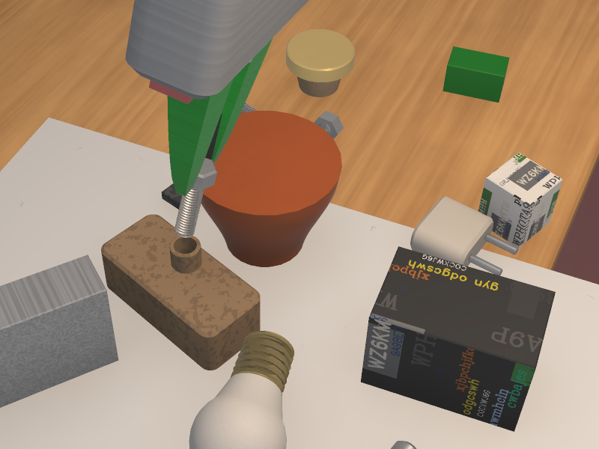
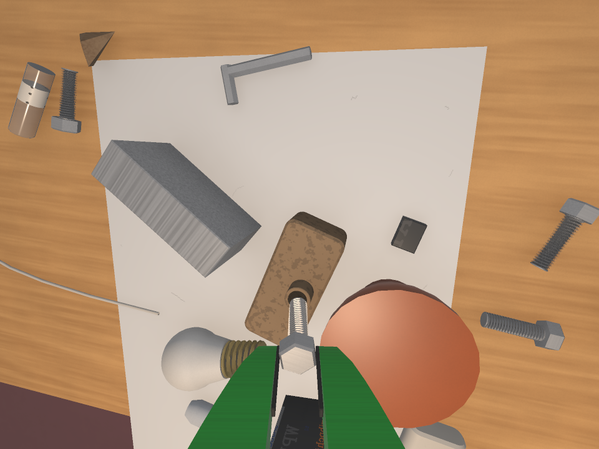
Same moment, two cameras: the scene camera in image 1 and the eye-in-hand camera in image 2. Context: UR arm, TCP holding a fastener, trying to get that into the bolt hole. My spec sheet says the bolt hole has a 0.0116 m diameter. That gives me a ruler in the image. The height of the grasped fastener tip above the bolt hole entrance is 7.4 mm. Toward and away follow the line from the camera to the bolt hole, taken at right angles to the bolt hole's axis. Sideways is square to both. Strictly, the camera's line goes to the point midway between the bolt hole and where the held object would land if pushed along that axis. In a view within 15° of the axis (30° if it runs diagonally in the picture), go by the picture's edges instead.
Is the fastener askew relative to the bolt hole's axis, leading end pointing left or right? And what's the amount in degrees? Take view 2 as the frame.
14° left
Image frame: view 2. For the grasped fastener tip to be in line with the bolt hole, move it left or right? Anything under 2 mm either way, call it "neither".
neither
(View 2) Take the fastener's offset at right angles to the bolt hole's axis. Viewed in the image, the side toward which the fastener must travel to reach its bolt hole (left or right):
Left
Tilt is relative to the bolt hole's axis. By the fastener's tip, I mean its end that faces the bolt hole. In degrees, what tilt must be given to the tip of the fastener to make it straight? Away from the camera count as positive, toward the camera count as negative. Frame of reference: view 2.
+4°
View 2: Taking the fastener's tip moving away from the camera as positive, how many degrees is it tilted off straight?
-4°
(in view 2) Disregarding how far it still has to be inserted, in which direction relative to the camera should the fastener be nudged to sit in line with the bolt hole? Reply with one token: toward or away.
away
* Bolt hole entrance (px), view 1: (185, 245)
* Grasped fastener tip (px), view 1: (184, 231)
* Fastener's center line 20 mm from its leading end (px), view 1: (191, 200)
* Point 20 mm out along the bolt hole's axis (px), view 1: (183, 217)
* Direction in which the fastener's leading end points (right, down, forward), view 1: [-0.24, 0.75, 0.61]
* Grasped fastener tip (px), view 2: (298, 304)
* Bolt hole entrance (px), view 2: (297, 300)
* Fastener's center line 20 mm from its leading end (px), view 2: (298, 327)
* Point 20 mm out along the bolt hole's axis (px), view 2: (289, 316)
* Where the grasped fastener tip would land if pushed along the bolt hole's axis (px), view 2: (300, 298)
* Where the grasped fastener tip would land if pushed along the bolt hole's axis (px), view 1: (184, 241)
